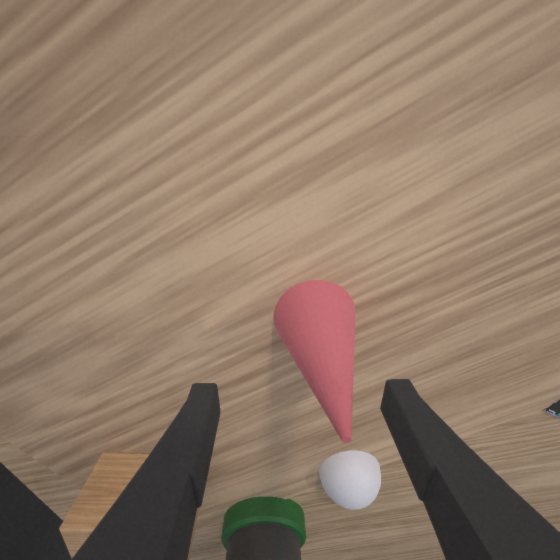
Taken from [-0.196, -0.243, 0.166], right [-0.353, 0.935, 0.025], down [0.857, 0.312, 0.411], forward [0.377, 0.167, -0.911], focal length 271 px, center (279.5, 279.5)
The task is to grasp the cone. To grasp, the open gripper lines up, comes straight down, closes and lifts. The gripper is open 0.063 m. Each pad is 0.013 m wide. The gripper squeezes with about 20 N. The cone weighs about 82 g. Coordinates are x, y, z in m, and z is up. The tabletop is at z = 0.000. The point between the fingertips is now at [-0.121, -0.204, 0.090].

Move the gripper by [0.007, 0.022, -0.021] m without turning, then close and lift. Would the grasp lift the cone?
Yes

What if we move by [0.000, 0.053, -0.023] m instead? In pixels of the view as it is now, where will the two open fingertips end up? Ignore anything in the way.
[332, 386] and [458, 384]

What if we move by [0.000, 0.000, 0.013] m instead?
[212, 429] and [396, 424]
